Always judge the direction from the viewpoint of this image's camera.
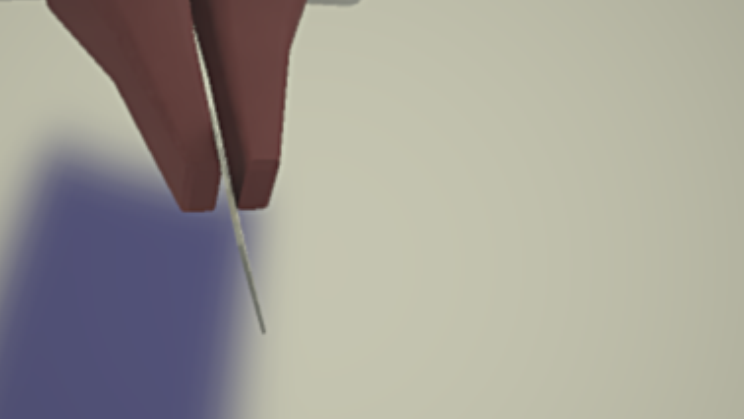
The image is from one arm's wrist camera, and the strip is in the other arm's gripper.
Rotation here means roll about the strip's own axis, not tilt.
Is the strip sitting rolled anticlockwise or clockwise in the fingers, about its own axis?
Anticlockwise
